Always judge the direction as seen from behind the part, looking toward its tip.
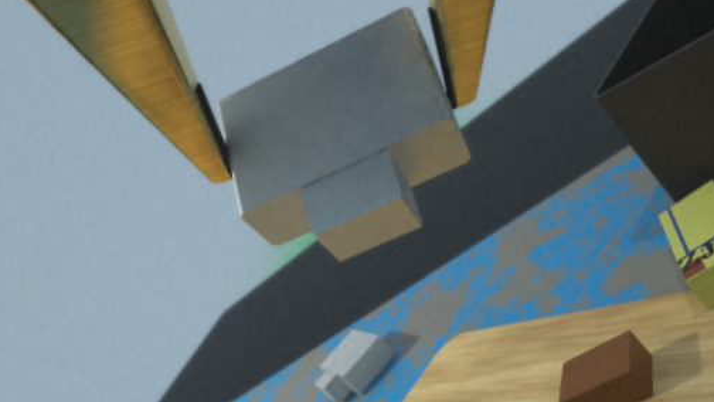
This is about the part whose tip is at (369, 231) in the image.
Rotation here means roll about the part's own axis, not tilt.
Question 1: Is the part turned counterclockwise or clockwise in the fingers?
Clockwise

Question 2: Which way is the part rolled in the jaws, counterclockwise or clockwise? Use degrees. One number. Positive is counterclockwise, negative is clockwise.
-12
